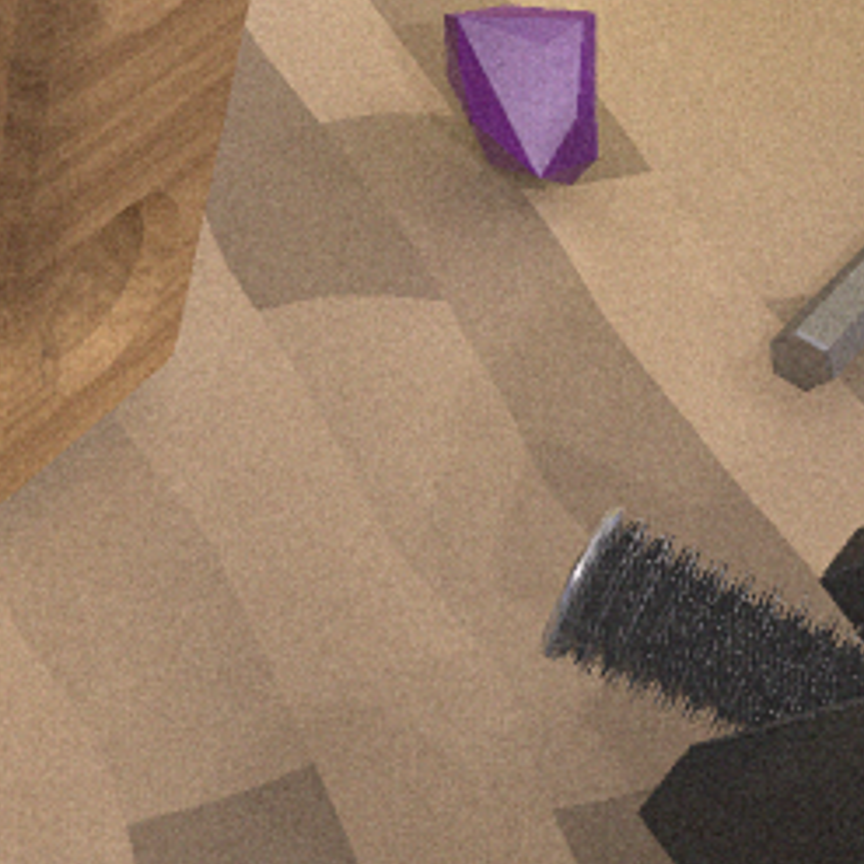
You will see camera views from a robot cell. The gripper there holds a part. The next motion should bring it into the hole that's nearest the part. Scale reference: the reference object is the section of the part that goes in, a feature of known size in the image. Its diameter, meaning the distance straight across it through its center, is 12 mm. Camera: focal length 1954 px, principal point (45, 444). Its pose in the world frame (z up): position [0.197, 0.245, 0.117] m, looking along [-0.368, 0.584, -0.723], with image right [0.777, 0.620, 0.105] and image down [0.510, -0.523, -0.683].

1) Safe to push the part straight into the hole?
No. Swing the part's tail end 5° down in the image, pivoting on its tip. Move the part 0.8 mm closer to the camera. Then push it straight in.
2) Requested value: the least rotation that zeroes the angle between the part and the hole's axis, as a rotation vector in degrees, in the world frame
[0, 3, -4]
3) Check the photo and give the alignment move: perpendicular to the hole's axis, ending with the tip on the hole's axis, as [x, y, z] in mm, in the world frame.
[0.0, -0.6, 0.6]
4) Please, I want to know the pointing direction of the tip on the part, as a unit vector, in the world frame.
[-1.00, -0.07, -0.06]
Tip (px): (576, 579)
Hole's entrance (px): (111, 295)
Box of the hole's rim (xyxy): [55, 217, 163, 371]
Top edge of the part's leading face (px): (614, 504)
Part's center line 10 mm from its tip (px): (714, 647)
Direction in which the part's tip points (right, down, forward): [-0.82, -0.43, 0.37]
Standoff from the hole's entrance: 40.2 mm
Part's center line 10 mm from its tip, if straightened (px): (707, 659)
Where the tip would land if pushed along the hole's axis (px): (114, 297)
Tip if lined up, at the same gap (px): (575, 578)
